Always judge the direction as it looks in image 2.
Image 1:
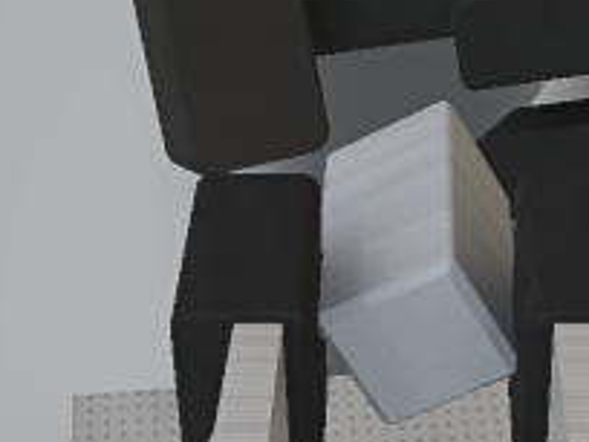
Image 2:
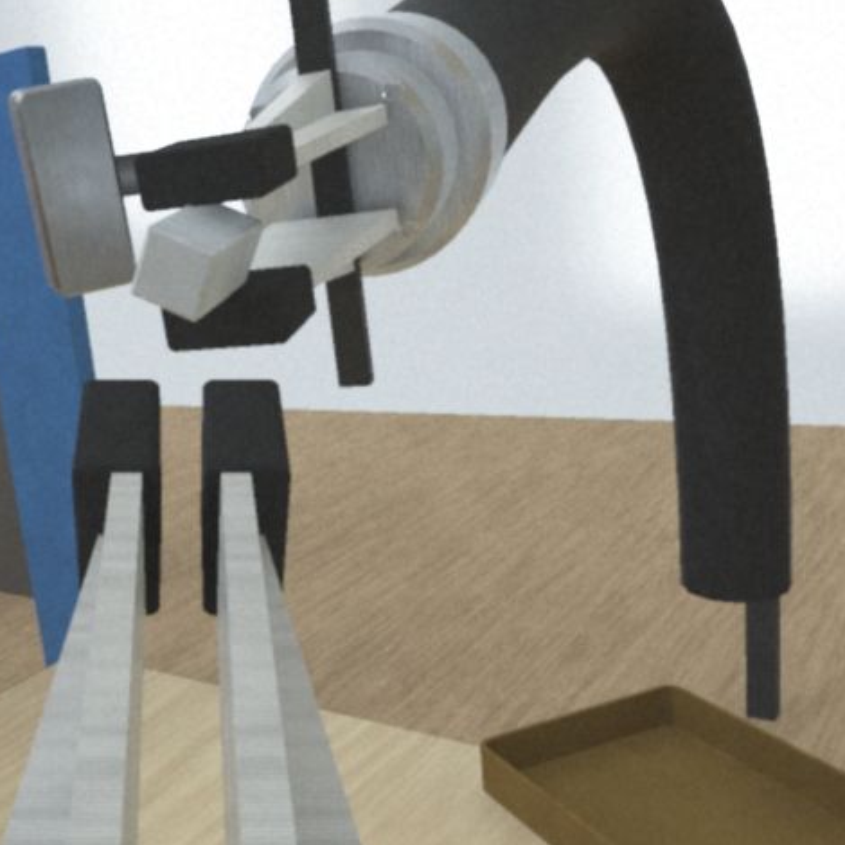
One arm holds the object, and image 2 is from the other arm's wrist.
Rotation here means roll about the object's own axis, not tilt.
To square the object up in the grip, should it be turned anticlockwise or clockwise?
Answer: anticlockwise

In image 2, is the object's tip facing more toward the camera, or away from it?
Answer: toward
